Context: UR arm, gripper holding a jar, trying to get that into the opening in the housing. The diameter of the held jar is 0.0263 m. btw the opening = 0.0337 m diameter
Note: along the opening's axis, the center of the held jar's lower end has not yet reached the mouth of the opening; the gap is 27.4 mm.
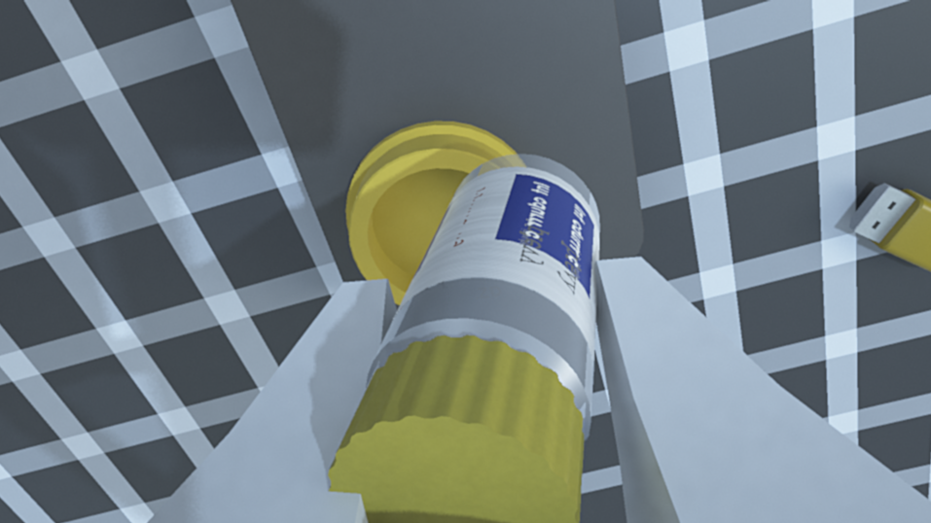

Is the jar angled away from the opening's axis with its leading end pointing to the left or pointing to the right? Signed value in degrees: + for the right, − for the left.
12

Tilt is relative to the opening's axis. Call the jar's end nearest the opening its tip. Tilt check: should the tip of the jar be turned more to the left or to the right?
left

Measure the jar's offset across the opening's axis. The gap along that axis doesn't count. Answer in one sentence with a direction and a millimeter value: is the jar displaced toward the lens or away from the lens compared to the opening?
It is displaced 16.7 mm toward the lens.

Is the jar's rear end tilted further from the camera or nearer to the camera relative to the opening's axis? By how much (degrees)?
Further, 1 deg

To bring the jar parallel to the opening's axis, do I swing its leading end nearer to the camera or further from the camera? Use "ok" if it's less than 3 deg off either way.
ok
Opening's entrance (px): x=442, y=238
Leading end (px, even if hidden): x=524, y=219
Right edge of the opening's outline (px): x=517, y=234
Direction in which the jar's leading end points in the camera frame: [0.17, -0.52, 0.84]
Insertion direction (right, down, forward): [-0.03, -0.50, 0.87]
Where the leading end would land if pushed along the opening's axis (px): x=513, y=164
